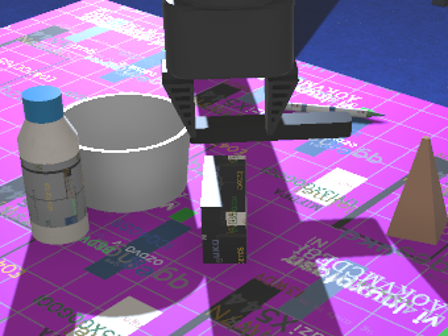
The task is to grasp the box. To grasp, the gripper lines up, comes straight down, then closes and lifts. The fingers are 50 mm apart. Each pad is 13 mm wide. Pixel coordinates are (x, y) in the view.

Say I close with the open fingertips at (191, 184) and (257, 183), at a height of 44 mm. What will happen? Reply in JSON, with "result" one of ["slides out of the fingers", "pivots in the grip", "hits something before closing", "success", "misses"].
{"result": "success"}
